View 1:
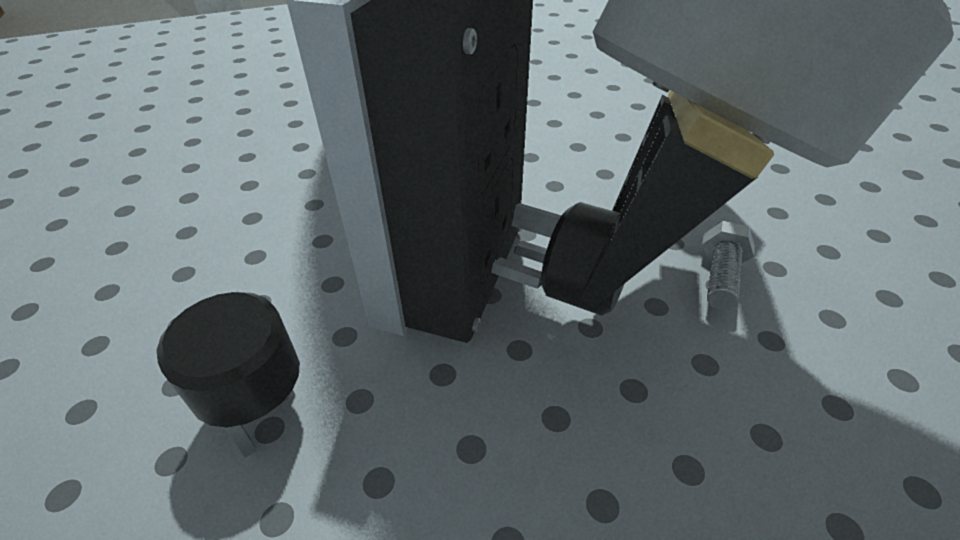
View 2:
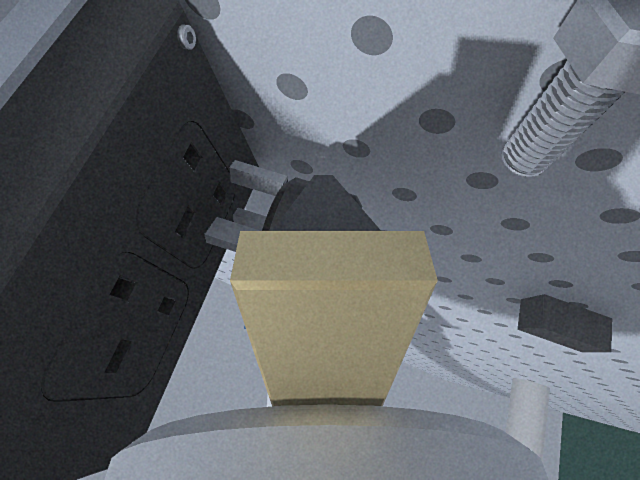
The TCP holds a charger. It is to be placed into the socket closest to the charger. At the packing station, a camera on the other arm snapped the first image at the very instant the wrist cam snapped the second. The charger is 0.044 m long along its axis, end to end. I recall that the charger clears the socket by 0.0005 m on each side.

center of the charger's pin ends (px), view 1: (510, 232)
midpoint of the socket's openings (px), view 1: (497, 221)
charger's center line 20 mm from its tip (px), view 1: (560, 248)
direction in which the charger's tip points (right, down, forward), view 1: [-0.88, -0.31, 0.35]
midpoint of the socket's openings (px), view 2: (196, 201)
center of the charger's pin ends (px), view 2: (220, 213)
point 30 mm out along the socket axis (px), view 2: (281, 223)
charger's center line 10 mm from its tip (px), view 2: (248, 222)
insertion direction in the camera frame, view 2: [-0.95, -0.24, 0.22]
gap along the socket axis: 7.0 mm
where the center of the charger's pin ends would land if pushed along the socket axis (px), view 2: (202, 208)
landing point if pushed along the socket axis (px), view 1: (493, 229)
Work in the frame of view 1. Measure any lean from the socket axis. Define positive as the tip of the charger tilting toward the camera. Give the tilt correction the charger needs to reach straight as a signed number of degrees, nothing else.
7
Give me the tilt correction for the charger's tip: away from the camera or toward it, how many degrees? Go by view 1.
Toward the camera, 7°
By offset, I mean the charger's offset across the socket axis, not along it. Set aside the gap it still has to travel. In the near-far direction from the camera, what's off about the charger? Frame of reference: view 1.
It's too near the camera.
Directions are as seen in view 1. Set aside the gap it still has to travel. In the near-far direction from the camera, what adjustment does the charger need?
Move it farther from the camera.
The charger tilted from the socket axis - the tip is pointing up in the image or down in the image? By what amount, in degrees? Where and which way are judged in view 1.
6 degrees up
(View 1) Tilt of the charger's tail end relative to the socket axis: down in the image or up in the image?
down
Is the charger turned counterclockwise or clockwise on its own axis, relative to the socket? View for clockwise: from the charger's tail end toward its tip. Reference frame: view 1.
clockwise
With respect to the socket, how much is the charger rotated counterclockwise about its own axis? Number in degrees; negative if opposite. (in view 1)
-20
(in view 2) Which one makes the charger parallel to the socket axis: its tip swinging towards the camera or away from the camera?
away
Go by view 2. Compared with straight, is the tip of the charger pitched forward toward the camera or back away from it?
The tip is pitched forward toward the camera.
